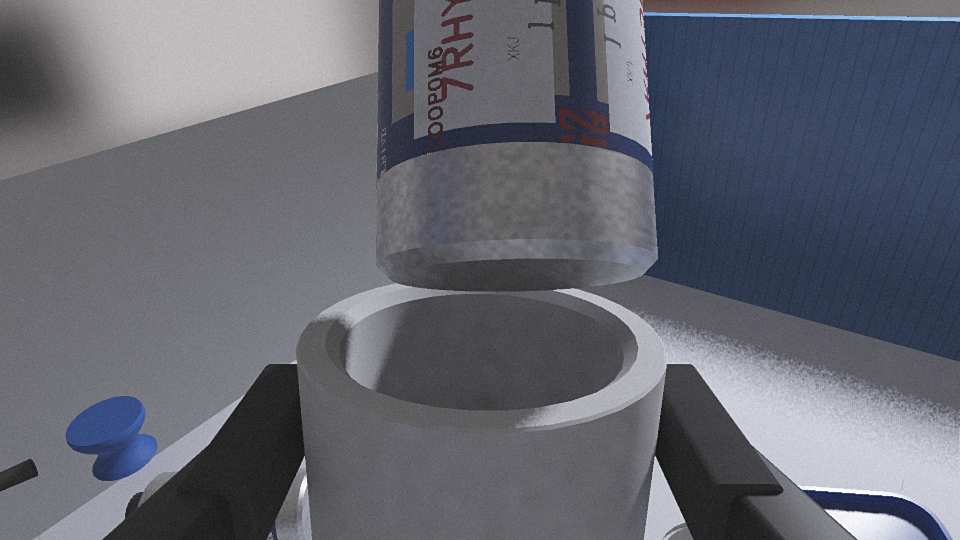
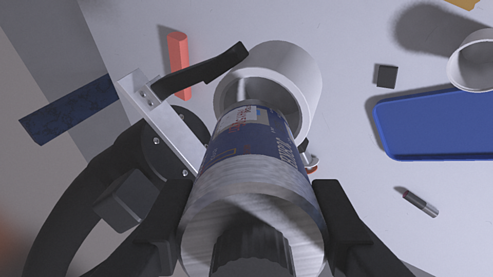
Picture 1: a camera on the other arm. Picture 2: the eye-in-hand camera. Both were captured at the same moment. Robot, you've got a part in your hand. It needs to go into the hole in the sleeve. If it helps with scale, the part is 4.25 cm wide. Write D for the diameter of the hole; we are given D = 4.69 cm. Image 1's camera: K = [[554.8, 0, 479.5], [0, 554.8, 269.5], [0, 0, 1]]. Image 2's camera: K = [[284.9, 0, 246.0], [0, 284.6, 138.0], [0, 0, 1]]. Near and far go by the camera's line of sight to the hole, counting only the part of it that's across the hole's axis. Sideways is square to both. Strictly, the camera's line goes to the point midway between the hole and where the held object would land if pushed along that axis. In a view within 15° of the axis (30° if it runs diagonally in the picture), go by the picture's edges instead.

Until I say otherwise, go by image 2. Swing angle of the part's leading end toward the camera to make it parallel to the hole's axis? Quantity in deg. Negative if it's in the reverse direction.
24
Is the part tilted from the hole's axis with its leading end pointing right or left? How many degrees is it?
left, 10°
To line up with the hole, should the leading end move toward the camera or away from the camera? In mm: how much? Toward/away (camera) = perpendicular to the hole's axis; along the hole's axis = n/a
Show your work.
Image 2: leading end at (251, 134), hole at (259, 115)
Image 1: leading end at (515, 278), hole at (481, 329)
Let g be the gap along the axis, d the offset away from image 2's camera, and s the offset to the right in image 2
s ≈ 2.1 mm
In image 2 it looks 11.5 mm out along the axis: 0.6 g + 0.8 d - 0.01 s = 11.5
In image 1 it looks 7.9 mm out along the axis: 0.92 g - 0.35 d + 0.19 s = 7.9
Solving: g = 10.6 mm, d = 6.4 mm
So: toward, 6.4 mm
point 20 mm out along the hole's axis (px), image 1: (484, 212)
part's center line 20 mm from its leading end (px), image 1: (512, 154)
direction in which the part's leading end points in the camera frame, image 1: [0.01, 0.99, -0.14]
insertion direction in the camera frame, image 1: [-0.02, 0.96, 0.29]
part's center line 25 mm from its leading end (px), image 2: (251, 152)
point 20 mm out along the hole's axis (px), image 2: (247, 134)
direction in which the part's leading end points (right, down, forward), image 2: [0.02, -0.36, 0.93]
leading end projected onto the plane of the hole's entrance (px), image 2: (257, 124)
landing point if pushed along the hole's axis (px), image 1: (512, 341)
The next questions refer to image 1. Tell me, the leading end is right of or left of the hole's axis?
right
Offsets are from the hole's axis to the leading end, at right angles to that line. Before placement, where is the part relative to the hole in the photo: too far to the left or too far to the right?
It's too far to the right.
